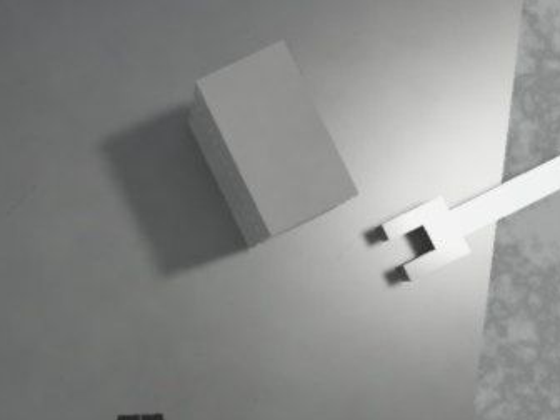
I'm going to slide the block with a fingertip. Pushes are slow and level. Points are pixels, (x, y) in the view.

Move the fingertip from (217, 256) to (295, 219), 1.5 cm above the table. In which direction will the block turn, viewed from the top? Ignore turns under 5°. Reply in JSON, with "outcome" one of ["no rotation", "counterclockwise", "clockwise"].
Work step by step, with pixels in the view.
In the view, it goes mostly right.
The center of mass is at (264, 154). Projected to the push's height, it's at (259, 161).
The push's line passes below the center of mass.
Pushing right, below the center of mass, turns it counterclockwise.
Answer: {"outcome": "counterclockwise"}
